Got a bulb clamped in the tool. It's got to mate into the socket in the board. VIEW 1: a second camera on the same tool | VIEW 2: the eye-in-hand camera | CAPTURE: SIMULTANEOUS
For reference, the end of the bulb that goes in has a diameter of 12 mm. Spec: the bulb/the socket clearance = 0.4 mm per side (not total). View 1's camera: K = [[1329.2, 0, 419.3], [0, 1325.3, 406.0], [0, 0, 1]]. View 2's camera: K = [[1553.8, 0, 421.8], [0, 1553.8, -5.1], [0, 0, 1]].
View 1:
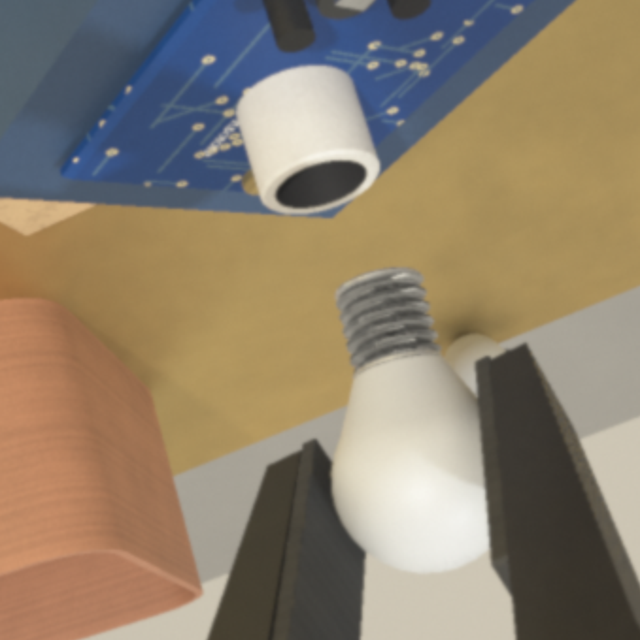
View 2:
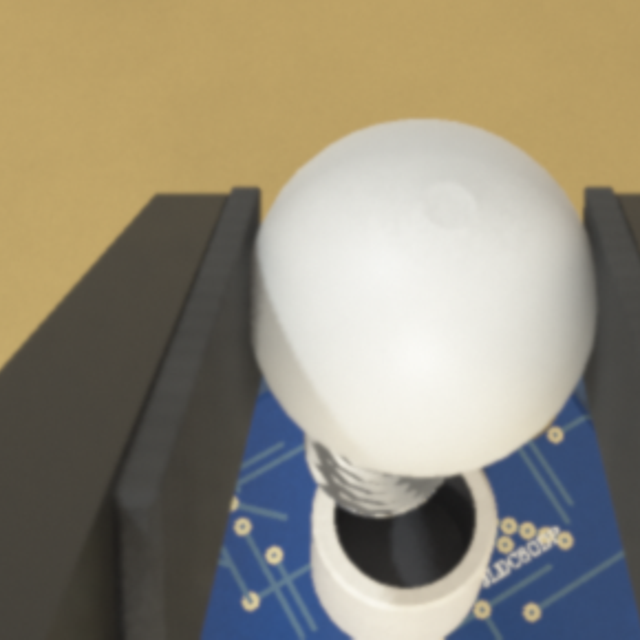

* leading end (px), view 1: [377, 283]
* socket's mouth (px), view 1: [321, 184]
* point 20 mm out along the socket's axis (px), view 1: [363, 320]
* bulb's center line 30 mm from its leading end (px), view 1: [433, 507]
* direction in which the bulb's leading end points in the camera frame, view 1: [-0.23, -0.95, 0.22]
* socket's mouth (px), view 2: [405, 514]
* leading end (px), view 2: [376, 446]
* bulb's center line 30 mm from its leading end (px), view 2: [430, 266]
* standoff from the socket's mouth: 16 mm
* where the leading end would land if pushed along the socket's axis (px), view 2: [369, 512]
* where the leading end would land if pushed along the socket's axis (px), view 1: [343, 175]

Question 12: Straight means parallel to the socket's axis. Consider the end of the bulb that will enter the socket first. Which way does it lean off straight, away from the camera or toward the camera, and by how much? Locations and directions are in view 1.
Toward the camera, 3°

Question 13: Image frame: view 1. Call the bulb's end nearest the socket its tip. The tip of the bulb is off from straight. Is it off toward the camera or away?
toward

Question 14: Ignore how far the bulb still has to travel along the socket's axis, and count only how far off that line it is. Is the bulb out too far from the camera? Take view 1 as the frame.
No

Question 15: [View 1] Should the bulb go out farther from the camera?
Yes

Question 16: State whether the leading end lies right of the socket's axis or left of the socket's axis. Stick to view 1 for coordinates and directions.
right

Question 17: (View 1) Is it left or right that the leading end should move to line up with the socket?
left

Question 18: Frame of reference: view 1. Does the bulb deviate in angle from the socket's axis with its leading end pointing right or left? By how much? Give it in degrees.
right, 4°

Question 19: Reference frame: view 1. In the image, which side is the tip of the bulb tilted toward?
Right

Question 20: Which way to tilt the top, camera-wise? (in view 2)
Toward the camera.

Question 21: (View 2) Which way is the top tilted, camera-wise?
Away from the camera.
